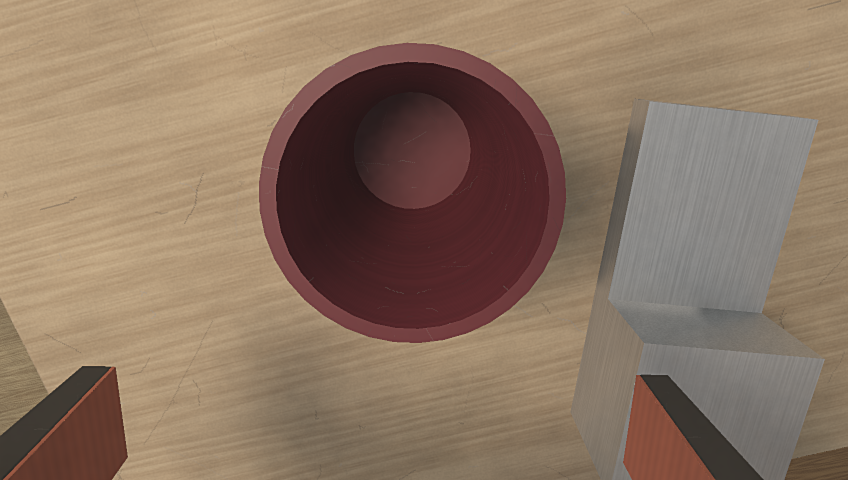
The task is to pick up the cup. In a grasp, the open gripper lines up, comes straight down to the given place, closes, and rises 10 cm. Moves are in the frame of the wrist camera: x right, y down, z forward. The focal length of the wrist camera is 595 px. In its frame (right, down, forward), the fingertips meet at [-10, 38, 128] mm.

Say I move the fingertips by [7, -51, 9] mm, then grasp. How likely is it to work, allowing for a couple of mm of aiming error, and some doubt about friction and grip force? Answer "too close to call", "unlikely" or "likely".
likely

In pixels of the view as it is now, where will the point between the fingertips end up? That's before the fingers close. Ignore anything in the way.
[414, 185]
